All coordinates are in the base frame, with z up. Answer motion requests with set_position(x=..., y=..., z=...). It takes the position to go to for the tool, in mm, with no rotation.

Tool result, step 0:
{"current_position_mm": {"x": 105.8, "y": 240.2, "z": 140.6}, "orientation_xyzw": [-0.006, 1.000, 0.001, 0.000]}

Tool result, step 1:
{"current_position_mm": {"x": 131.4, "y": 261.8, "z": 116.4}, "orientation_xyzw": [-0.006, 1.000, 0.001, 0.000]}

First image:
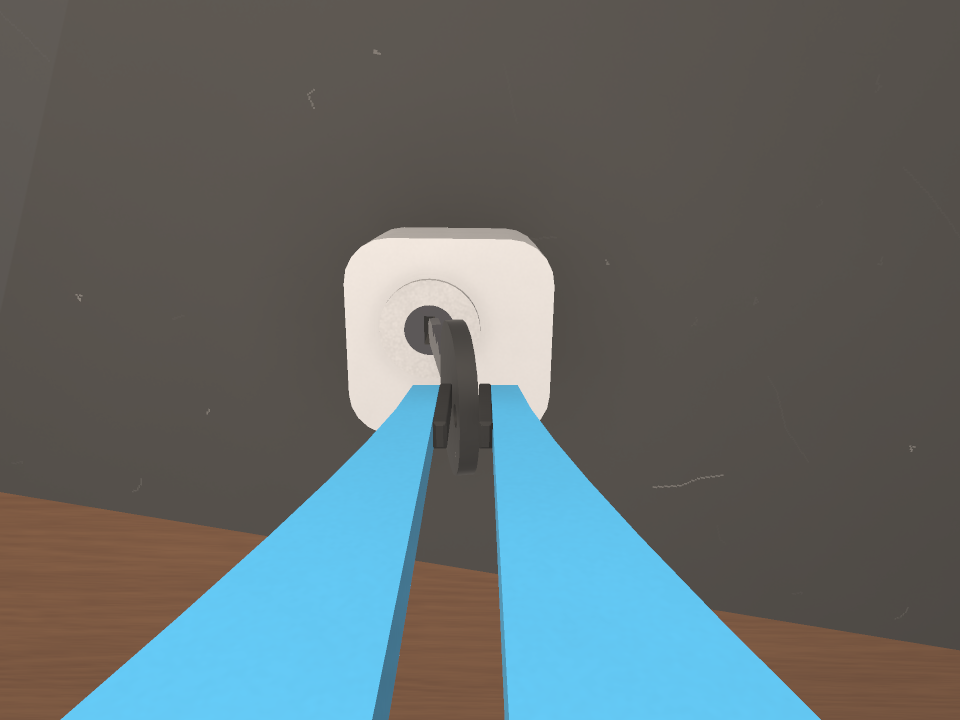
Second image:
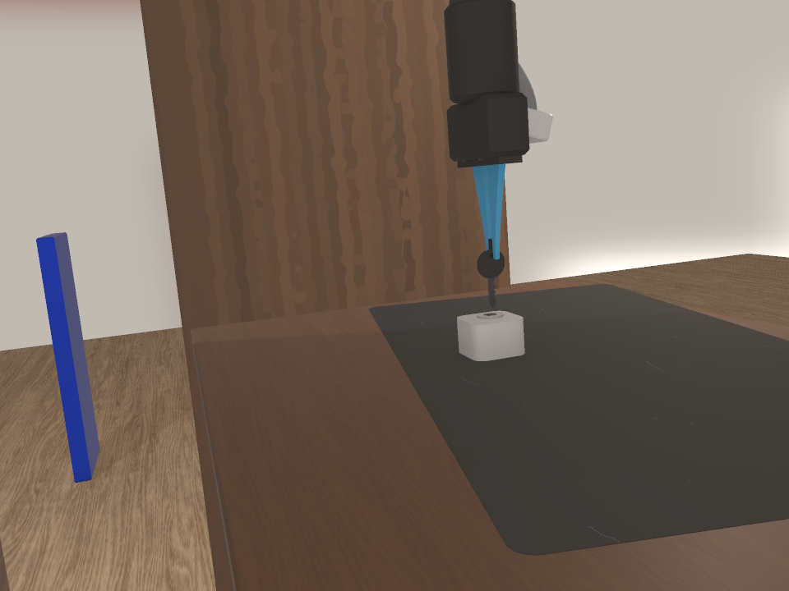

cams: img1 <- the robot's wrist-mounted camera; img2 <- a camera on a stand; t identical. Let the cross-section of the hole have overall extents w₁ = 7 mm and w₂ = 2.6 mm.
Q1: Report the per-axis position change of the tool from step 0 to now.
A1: {"x": 25.6, "y": 21.6, "z": -24.2}
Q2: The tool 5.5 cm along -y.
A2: set_position(x=131.4, y=206.8, z=116.4)
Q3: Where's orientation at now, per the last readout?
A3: [-0.006, 1.000, 0.001, 0.000]
